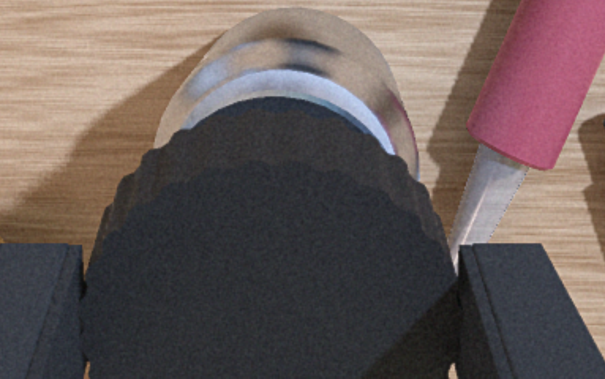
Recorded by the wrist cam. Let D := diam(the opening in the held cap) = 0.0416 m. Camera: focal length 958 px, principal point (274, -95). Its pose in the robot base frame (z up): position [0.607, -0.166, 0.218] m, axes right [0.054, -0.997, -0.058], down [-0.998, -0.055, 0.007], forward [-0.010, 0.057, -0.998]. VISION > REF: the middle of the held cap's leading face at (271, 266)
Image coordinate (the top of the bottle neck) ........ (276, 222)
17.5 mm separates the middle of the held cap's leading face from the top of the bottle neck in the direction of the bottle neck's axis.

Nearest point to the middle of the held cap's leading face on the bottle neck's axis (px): (268, 266)
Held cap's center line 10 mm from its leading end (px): (270, 318)
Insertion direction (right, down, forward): [0.06, -0.01, 1.00]
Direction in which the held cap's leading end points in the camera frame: [0.00, -0.28, 0.96]
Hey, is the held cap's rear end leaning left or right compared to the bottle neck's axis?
Right
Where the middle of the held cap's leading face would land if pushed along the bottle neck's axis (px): (278, 221)
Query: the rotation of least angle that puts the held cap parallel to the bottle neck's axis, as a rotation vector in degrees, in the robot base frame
[-4, 16, 0]
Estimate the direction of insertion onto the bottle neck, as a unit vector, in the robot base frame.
[0.00, 0.00, -1.00]
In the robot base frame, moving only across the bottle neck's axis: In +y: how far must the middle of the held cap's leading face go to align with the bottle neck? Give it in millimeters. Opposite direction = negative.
0
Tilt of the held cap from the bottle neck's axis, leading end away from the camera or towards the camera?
Towards
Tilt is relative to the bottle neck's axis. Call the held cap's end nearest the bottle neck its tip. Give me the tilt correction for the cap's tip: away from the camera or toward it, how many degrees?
Away from the camera, 15.3°
